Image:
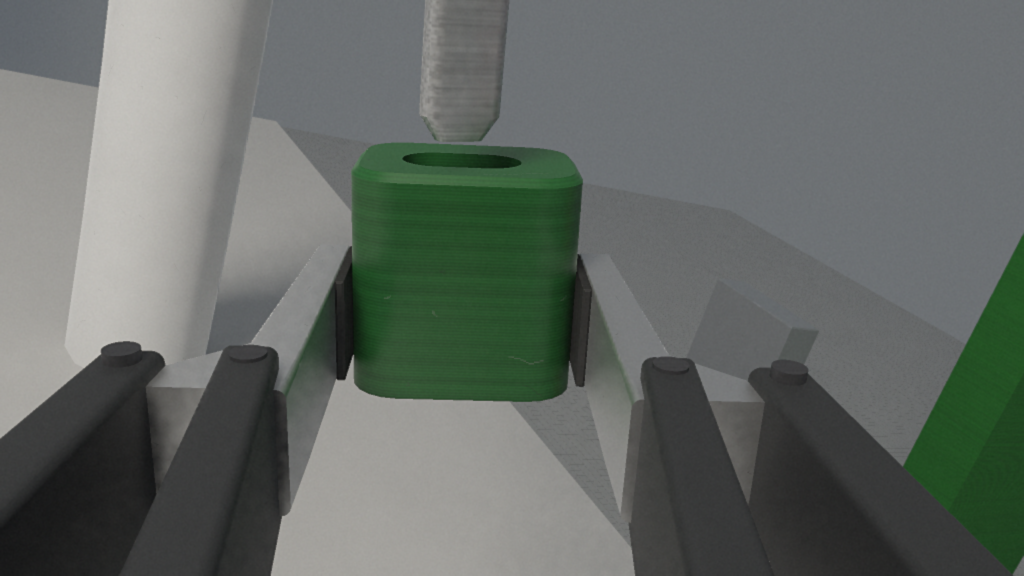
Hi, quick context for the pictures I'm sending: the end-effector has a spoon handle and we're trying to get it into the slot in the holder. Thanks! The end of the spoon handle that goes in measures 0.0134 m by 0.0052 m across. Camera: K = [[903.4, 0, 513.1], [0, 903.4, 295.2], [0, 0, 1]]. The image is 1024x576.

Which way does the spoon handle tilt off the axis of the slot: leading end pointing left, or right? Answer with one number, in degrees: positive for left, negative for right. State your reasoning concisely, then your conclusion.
Leading end at [458, 139]
10 mm back along its center line: [462, 76]
If it were straight, that would be at [460, 76]
The difference has a component of 2.7 px right
At about 6.37 px/mm, that's 2.7 / 6.37 = 0.4 mm
Its back end leans asin(0.4 / 10) = 2° that way, so its leading end points left
So: +2
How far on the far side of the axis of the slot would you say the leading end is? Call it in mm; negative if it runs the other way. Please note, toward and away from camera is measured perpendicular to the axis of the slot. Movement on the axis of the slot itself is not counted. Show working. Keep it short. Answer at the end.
Leading end at [458, 139], slot at [462, 160]
Gap along the axis ≈ 5.1 mm
Pushed straight in, it lands at [457, 170]
Its miss has a component of 10.5 px to the near side
Scale that way ≈ 1.19 px/mm
Offset = 10.5 / 1.19 = 8.8 mm
So: -8.8
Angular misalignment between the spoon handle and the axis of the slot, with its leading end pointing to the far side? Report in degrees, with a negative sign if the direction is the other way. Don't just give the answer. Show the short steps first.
If it were straight, the spoon handle would be seen about 80° from end-on
It's seen about 78° from end-on
Its back end leans 80 - 78 = 2° to the near side, so its leading end points to the far side
So: +2
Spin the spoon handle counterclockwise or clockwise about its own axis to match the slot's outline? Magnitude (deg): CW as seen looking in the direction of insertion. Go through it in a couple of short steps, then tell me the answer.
Across its leading end, its midline runs from [435, 139] to [480, 139]
Matched to the slot, that would run from [433, 137] to [482, 141]
So it's rolled about 24° counterclockwise
So: Clockwise, 24°
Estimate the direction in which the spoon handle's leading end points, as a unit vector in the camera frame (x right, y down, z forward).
[-0.09, 0.92, 0.37]
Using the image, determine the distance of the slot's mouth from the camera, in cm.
15.8 cm
